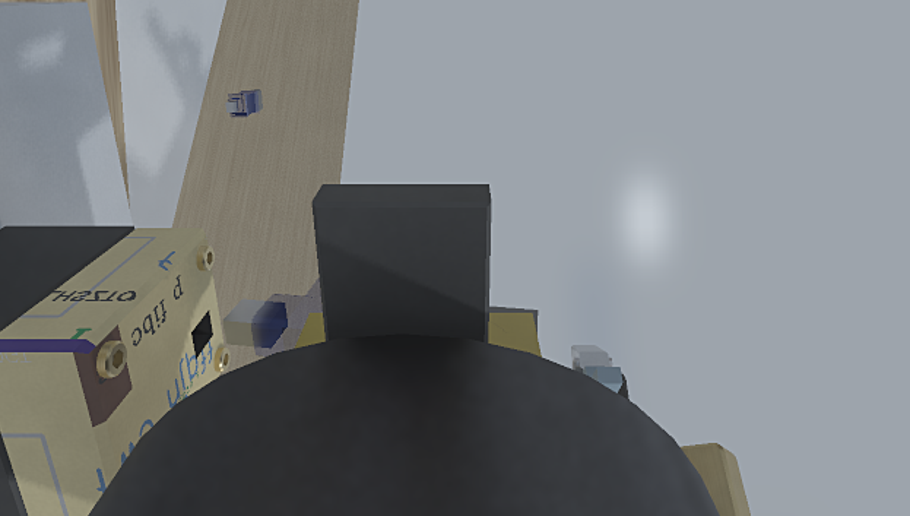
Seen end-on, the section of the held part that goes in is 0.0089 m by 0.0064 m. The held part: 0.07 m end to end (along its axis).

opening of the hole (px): (202, 333)
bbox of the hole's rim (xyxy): [191, 309, 213, 359]
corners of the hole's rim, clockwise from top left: (209, 309), (213, 334), (196, 359), (191, 332)
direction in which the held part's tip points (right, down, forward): [-0.99, -0.05, 0.14]
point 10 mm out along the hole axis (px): (243, 333)
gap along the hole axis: 10.4 mm
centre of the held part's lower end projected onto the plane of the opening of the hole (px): (189, 321)
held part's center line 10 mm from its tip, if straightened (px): (276, 321)
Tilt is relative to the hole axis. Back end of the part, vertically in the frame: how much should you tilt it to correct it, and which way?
5°, up
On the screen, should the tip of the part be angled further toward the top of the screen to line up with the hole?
No
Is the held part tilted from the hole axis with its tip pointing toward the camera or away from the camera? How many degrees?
away, 7°
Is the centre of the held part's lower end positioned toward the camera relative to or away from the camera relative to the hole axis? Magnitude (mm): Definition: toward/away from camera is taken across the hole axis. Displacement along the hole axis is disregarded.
toward, 7.9 mm
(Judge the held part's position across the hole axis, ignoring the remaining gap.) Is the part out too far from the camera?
No
